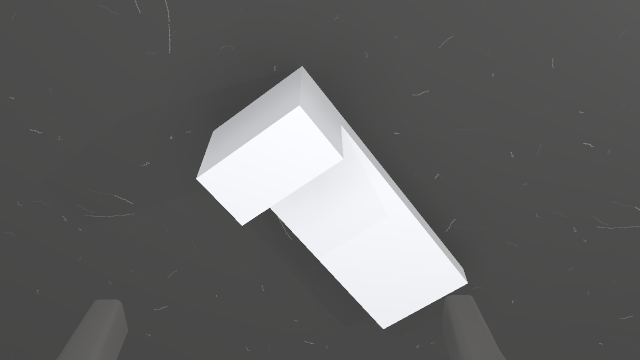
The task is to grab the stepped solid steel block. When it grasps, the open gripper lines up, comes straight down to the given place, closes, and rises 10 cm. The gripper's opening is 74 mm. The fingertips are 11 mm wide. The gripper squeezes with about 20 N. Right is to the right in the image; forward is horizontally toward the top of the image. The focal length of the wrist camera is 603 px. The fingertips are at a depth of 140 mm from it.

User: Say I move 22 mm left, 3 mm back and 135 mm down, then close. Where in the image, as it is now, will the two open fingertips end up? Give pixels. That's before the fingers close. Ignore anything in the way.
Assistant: (162, 105) and (333, 103)

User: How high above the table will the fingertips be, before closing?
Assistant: 12 mm

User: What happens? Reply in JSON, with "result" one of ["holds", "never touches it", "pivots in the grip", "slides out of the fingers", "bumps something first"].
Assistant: {"result": "slides out of the fingers"}
